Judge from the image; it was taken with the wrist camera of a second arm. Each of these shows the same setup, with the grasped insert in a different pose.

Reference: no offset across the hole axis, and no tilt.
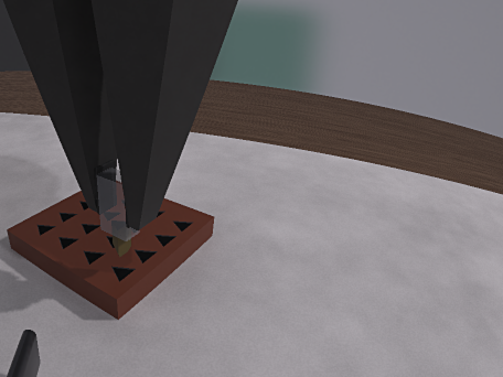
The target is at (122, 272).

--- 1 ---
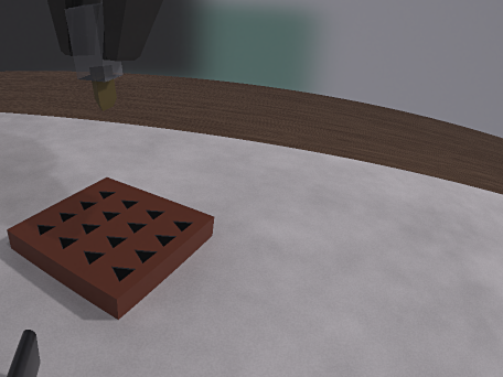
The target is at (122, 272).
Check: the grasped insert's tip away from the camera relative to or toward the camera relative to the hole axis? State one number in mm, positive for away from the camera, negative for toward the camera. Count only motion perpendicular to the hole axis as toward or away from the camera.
1
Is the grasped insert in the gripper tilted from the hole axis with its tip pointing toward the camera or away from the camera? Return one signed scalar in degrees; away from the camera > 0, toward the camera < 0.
3
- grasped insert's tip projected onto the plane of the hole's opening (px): (115, 271)

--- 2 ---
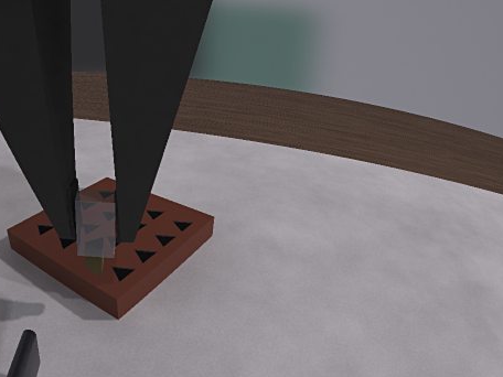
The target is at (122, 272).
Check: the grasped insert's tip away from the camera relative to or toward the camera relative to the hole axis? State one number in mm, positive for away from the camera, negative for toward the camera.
-9
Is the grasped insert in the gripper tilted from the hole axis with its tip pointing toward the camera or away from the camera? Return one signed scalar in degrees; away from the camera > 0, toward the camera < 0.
4
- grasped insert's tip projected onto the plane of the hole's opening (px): (99, 289)

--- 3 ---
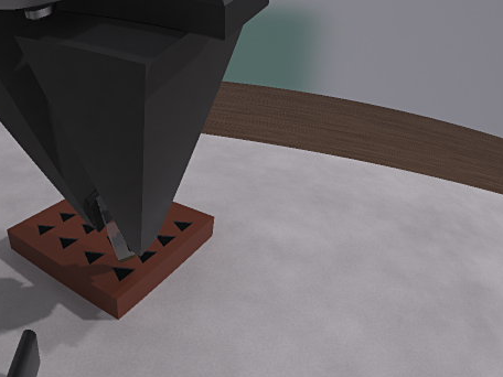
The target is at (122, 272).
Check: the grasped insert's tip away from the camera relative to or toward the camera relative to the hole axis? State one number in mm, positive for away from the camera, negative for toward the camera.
2
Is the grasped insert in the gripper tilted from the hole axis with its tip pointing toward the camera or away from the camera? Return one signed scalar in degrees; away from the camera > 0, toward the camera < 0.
20
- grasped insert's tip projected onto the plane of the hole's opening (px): (126, 268)

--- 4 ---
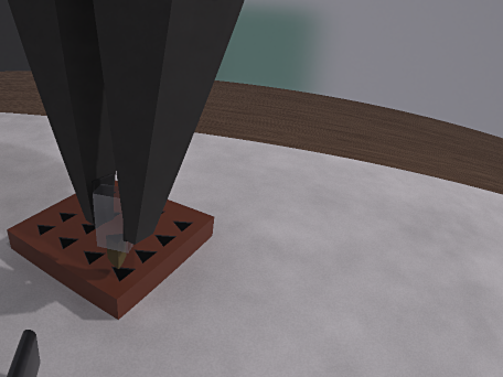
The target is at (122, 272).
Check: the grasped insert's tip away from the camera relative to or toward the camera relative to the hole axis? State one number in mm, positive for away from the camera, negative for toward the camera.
0
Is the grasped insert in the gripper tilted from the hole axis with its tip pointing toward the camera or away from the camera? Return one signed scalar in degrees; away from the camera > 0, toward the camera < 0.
0
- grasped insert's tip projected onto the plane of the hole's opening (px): (118, 273)

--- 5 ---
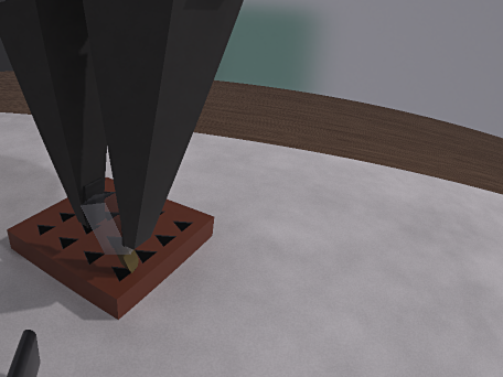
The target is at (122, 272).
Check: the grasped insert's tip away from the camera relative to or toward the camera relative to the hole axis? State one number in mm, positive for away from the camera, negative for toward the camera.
0
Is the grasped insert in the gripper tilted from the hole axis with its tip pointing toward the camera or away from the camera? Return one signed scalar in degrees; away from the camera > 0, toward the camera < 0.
-8
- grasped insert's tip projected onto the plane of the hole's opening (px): (132, 271)

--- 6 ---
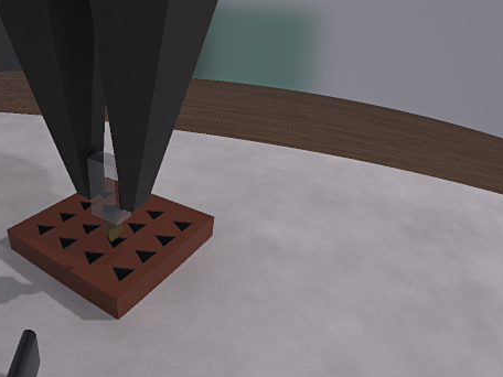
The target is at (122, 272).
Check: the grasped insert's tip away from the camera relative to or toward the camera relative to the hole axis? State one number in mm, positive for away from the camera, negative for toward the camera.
3
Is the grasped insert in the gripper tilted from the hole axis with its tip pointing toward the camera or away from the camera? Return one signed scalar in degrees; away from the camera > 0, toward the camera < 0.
1
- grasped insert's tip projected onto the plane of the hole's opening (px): (114, 268)

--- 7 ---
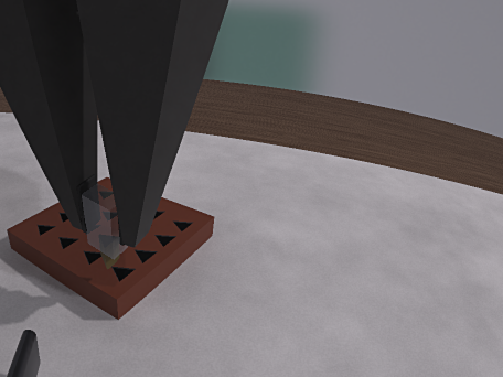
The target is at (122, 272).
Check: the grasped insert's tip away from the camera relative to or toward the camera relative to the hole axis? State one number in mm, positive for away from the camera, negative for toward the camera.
-4
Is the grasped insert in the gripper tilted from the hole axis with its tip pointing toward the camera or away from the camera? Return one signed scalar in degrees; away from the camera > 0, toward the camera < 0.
10
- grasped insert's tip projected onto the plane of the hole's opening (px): (110, 279)
